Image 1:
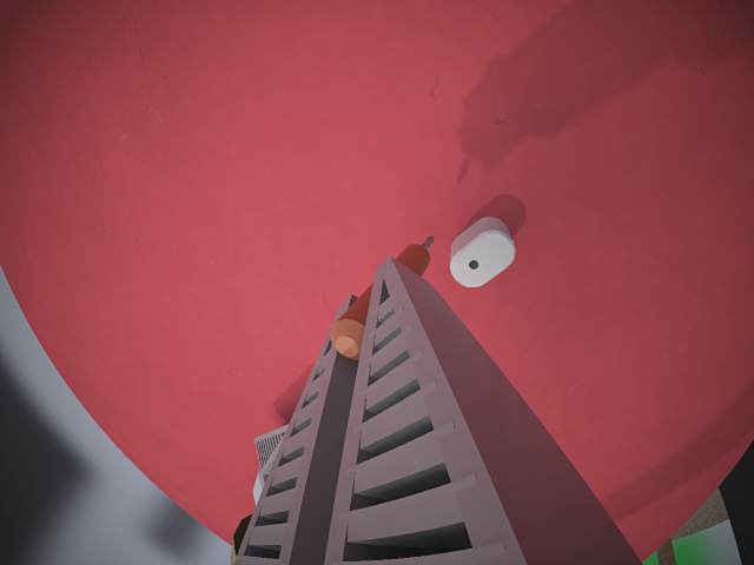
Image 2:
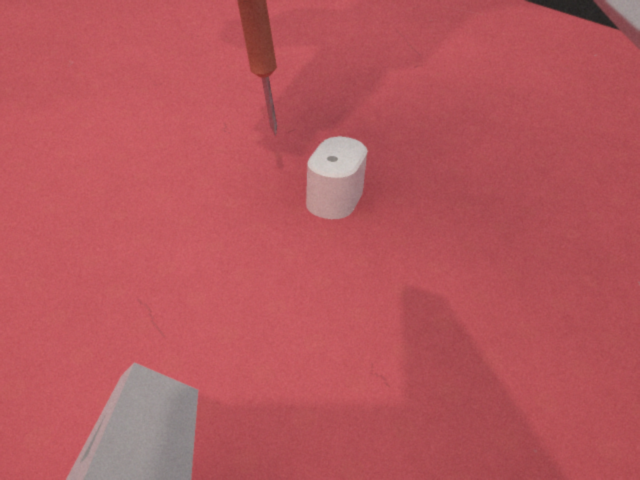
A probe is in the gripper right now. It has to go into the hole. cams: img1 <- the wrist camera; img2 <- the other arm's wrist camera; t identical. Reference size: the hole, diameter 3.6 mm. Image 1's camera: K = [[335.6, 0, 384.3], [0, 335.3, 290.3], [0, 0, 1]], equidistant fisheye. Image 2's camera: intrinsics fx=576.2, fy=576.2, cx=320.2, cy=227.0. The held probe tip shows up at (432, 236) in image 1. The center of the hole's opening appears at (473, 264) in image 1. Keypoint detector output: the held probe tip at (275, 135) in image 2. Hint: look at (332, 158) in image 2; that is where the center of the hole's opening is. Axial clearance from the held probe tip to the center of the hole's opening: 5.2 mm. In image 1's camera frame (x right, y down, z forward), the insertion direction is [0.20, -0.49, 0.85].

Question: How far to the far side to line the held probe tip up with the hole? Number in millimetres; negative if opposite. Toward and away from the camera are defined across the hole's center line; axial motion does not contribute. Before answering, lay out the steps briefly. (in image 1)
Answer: Image 1: tip at (432, 236), hole at (473, 264)
Image 2: tip at (275, 135), hole at (332, 158)
Let g be the gap along the axis, d the offset away from image 1's camera, and s the offset to the right in image 1
s ≈ -14.2 mm
In image 1 it looks -10.2 mm out along the axis: 0.42 g + 0.9 d + 0.13 s = -10.2
In image 2 it looks 6.0 mm out along the axis: 0.86 g - 0.45 d + 0.26 s = 6.0
Solving: g = 5.2 mm, d = -11.7 mm
Final answer: 11.7
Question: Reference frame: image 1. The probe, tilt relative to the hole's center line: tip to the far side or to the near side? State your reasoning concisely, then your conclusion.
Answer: Tip at (432, 236)
50 mm back along its center line: (379, 304)
If it were straight, that would be at (413, 326)
The difference has a component of 17.7 px to the near side
At about 4.34 px/mm, that's 17.7 / 4.34 = 4.1 mm
Its rear end leans asin(4.1 / 50) = 5° that way, so its tip points to the far side
Final answer: Far side
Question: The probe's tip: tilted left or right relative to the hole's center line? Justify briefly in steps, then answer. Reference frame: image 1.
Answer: Tip at (432, 236)
50 mm back along its center line: (379, 304)
If it were straight, that would be at (413, 326)
The difference has a component of 33.6 px left
At about 5.14 px/mm, that's 33.6 / 5.14 = 6.5 mm
Its rear end leans asin(6.5 / 50) = 7° that way, so its tip points right
Final answer: Right
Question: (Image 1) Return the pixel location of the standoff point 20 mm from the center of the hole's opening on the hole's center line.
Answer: (476, 293)
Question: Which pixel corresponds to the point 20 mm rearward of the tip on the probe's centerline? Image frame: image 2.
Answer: (264, 74)
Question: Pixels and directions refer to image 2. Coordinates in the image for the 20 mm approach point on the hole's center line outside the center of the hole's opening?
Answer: (336, 100)
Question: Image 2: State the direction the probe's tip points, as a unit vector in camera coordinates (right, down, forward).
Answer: [0.11, 0.79, 0.60]
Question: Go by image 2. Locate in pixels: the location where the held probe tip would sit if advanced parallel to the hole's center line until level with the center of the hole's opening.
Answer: (275, 150)
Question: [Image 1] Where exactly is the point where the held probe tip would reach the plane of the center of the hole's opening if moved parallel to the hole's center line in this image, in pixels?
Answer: (433, 231)
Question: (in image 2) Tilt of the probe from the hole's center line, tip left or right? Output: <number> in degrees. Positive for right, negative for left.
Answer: 9
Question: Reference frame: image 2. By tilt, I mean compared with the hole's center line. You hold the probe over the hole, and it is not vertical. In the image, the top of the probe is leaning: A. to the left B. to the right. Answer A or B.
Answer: A
